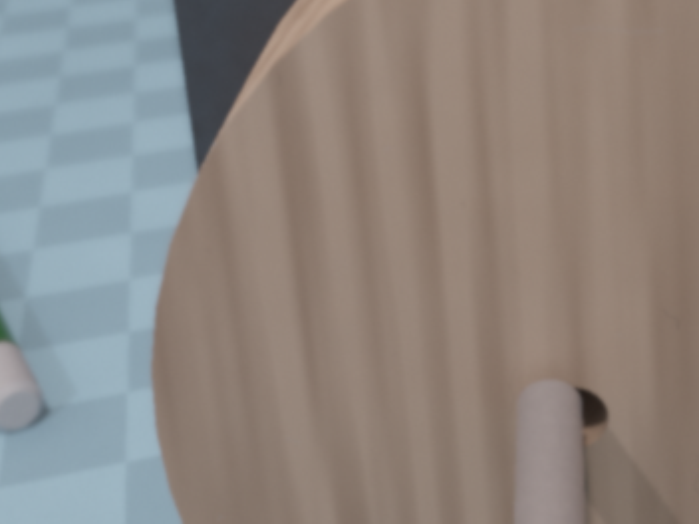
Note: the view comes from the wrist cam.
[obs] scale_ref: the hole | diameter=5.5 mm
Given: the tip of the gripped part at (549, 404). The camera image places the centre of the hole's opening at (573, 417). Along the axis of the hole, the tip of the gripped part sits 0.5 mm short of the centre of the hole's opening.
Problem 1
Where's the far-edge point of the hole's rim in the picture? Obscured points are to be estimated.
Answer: (573, 447)
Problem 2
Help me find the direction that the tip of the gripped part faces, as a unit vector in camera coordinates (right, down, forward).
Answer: [0.00, -0.44, 0.90]
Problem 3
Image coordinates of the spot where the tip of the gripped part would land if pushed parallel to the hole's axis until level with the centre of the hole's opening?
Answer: (549, 400)
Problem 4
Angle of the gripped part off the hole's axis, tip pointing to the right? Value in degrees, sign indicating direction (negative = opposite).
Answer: 0
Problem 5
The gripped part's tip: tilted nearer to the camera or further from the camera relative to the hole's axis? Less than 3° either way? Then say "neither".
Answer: nearer
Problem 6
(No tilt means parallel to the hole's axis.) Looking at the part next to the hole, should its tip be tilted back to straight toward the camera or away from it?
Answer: Its tip should be tilted back away from the camera.
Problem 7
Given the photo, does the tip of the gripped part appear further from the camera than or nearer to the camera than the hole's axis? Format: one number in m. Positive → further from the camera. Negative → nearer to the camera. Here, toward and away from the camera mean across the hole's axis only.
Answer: -0.0016
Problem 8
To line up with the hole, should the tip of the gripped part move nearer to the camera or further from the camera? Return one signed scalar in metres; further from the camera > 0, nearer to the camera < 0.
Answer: 0.0016
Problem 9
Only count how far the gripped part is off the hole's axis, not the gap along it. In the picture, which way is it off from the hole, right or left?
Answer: left
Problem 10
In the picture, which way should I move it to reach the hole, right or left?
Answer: right
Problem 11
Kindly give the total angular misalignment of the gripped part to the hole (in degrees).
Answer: 8
